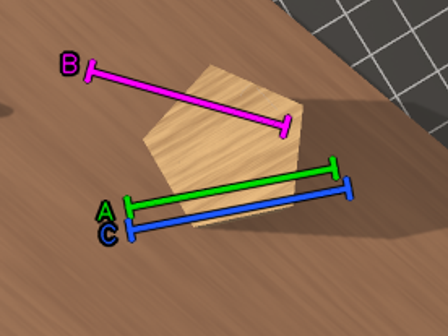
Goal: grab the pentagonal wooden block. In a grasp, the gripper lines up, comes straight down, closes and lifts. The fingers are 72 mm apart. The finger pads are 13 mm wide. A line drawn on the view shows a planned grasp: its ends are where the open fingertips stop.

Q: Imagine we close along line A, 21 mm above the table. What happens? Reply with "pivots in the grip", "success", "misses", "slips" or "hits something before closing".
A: success
